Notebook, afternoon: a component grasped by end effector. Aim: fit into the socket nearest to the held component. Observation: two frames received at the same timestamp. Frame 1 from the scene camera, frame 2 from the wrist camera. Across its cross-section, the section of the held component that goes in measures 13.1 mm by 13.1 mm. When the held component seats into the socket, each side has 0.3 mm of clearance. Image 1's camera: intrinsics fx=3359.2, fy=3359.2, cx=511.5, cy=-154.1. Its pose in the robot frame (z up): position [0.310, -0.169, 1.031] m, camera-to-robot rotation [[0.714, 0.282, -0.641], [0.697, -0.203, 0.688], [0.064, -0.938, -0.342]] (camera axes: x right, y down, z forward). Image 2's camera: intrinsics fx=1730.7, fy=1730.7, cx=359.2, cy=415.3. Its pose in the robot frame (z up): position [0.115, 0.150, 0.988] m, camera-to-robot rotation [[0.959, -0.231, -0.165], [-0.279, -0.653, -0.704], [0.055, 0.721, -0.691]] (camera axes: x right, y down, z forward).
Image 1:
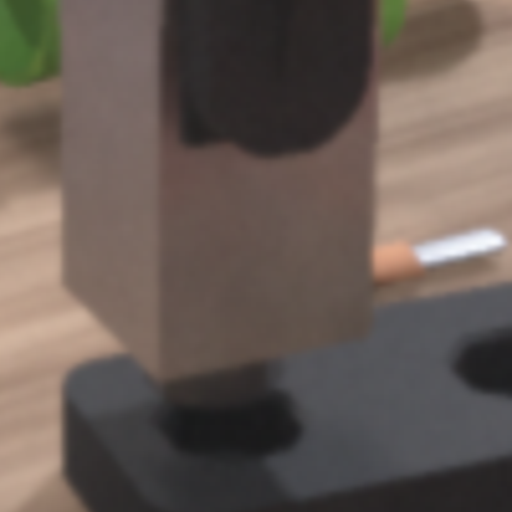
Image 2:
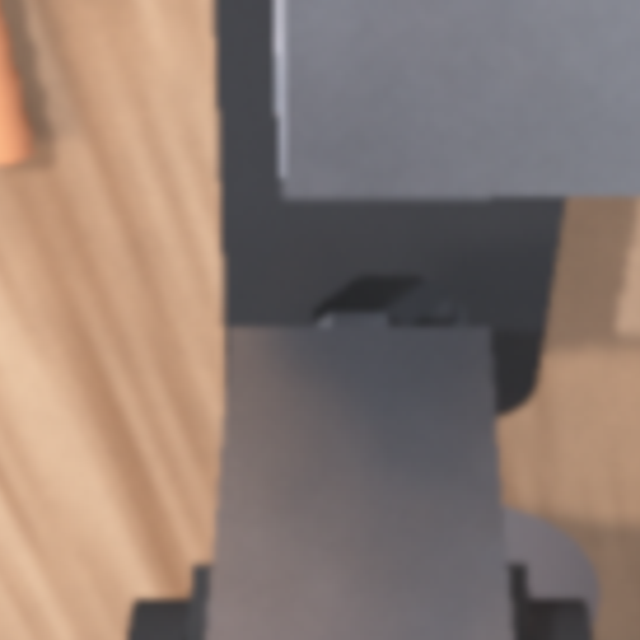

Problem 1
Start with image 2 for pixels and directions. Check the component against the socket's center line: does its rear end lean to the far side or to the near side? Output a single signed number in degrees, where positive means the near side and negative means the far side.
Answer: 0.3
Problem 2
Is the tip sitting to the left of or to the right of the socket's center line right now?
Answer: Left
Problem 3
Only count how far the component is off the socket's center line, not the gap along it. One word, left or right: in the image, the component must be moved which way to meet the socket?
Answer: right
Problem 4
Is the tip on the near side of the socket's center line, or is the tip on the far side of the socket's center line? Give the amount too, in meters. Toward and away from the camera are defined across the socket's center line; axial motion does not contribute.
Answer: 0.000 m
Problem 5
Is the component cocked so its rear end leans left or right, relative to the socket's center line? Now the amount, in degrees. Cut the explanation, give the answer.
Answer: Left, 3.1°
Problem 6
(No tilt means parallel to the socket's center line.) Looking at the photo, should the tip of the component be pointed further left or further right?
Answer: It should be pointed further left.
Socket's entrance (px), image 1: (231, 420)
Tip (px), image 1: (213, 380)
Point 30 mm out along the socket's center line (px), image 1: (242, 147)
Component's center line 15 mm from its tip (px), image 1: (215, 243)
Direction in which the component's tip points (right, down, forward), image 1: [-0.04, 0.95, 0.30]
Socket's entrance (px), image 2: (389, 331)
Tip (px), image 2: (359, 357)
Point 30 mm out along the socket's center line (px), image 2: (411, 562)
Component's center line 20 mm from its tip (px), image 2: (359, 509)
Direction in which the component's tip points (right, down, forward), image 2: [0.00, -0.72, 0.69]
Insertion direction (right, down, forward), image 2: [-0.06, -0.72, 0.69]
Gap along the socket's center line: 0.003 m
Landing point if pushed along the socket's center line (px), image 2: (358, 337)
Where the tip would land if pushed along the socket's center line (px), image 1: (212, 406)
